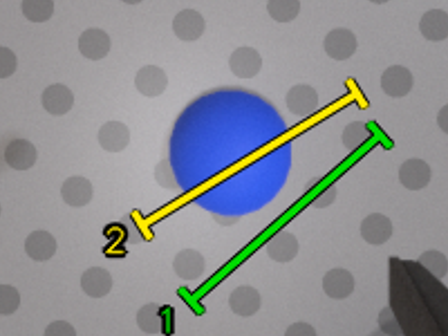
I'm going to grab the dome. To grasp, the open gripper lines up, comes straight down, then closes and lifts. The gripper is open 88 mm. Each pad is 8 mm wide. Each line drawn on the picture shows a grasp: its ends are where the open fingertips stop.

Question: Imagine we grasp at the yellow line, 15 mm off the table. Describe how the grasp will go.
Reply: It slips out of the fingers as they lift.
